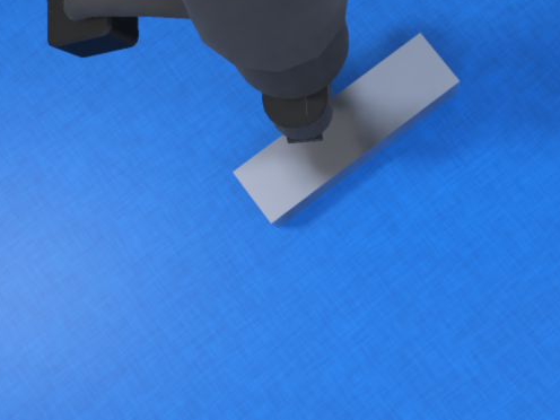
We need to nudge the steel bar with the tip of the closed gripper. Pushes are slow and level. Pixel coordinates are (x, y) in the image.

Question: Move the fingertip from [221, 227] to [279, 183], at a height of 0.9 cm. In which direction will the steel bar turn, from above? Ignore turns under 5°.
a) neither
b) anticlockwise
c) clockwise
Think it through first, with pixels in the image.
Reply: In the image, it goes mostly right.
The center of mass is at [348, 130].
The push's line passes through the center of mass.
Pushing right, through the center of mass, slides it with almost no turn.
Answer: a
